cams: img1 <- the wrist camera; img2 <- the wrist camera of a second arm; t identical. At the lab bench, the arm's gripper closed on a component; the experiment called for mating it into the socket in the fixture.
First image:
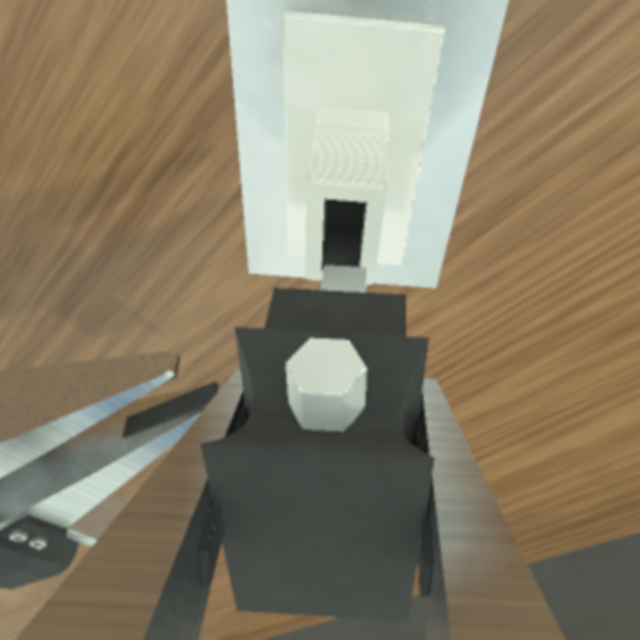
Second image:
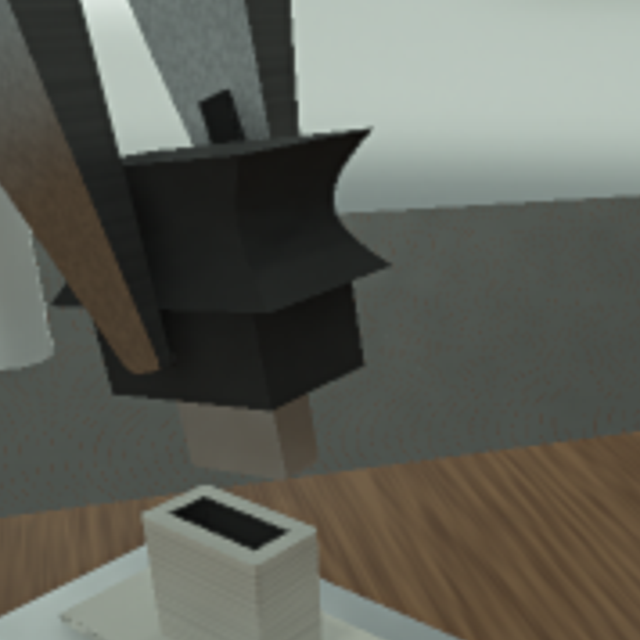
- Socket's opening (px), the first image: (342, 238)
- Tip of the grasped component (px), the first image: (345, 304)
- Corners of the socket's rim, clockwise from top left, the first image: (324, 198), (367, 201), (359, 273), (320, 270)
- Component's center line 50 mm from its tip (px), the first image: (321, 530)
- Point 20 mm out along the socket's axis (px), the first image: (336, 309)
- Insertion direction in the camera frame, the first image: [0.04, -0.71, 0.70]
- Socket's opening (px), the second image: (228, 522)
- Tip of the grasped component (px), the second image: (255, 464)
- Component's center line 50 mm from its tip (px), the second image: (192, 169)
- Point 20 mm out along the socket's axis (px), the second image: (217, 424)
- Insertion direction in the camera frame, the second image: [0.00, 0.86, 0.51]
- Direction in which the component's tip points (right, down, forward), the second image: [0.12, 0.89, 0.44]
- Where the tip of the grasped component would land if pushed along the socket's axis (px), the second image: (260, 529)
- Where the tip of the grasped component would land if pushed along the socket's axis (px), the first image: (348, 258)
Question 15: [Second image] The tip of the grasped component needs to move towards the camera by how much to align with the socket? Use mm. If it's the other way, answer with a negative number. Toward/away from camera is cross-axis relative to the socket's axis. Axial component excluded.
-4
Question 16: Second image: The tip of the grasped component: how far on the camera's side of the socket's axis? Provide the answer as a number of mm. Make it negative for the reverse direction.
4
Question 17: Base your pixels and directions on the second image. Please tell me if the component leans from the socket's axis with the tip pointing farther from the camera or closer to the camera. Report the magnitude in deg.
Closer, 5°
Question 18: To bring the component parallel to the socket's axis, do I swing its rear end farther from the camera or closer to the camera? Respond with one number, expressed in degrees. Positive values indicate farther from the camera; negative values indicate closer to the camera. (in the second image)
-5
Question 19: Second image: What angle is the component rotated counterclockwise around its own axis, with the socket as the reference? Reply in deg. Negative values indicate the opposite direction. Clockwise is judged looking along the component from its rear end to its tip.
3
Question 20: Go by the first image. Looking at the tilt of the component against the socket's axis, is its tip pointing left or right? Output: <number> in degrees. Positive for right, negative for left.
1
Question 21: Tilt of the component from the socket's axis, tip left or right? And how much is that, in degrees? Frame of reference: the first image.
Right, 1°
